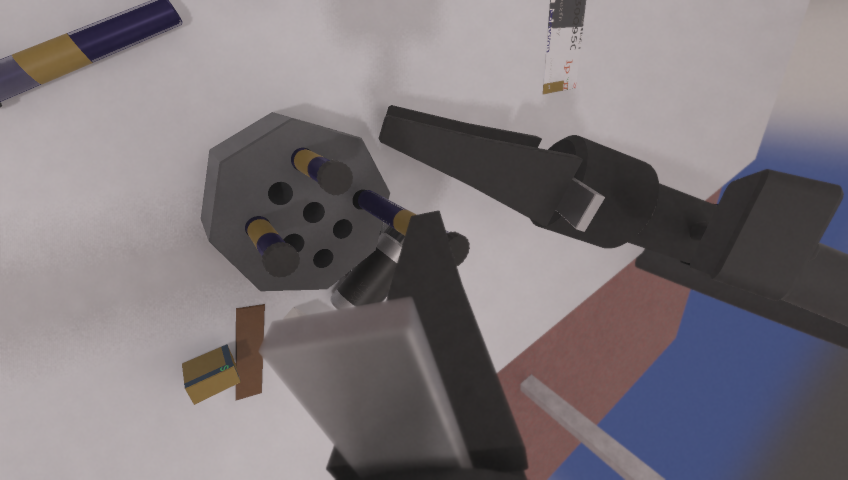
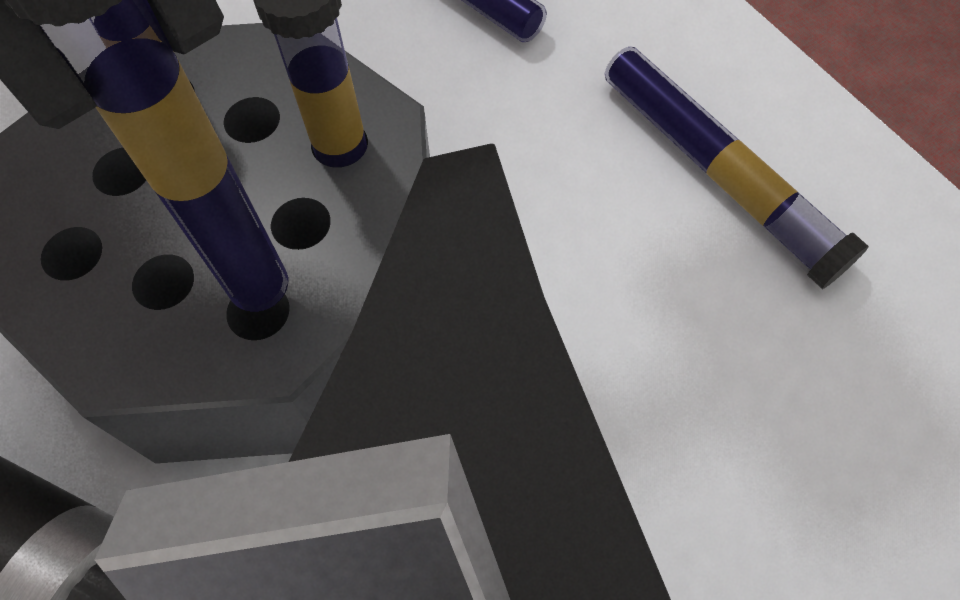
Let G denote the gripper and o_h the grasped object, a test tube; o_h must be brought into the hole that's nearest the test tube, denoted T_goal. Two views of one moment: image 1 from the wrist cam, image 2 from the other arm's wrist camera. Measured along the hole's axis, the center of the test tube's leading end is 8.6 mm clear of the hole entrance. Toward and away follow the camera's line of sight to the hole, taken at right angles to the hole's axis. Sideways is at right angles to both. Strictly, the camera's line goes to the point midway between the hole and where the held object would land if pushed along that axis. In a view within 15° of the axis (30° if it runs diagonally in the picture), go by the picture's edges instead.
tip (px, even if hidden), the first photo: (366, 199)
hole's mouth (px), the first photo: (361, 199)
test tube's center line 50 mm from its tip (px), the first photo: (410, 224)
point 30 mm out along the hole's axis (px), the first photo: (384, 213)
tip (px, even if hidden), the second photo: (259, 285)
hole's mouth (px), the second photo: (257, 311)
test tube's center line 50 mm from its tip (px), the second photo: (172, 142)
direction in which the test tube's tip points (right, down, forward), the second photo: [0.02, 0.42, 0.91]
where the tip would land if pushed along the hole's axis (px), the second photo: (269, 302)
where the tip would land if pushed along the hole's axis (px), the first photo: (360, 195)

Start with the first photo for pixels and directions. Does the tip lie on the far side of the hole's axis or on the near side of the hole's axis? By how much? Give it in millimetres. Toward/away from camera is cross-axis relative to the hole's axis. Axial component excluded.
near side, 2.4 mm

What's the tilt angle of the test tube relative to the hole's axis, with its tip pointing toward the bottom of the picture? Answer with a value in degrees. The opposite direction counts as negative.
0

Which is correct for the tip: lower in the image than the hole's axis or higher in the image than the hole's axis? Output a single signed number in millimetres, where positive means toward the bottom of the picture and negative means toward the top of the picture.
-1.7

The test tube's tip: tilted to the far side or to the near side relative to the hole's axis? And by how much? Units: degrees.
0°
